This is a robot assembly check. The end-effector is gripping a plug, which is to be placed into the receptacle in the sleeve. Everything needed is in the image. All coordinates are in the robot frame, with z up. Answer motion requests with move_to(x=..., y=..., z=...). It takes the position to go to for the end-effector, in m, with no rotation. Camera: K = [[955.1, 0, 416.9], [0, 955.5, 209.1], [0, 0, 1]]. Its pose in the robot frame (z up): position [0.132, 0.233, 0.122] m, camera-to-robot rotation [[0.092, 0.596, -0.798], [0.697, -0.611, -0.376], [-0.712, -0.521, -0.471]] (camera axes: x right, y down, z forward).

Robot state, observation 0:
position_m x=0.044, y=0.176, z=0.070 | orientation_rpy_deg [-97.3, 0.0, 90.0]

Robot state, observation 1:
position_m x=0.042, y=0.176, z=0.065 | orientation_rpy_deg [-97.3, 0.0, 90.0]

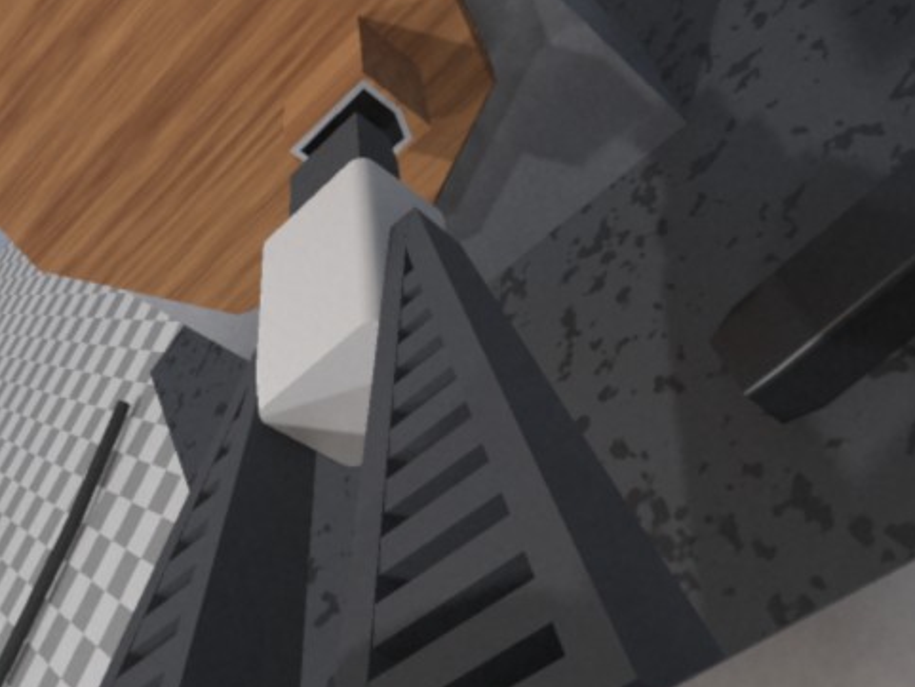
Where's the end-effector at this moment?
x=0.042, y=0.176, z=0.065

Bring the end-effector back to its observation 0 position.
move_to(x=0.044, y=0.176, z=0.070)

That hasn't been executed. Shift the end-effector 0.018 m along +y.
move_to(x=0.042, y=0.194, z=0.065)

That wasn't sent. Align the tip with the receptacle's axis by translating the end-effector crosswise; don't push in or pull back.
move_to(x=0.042, y=0.175, z=0.062)
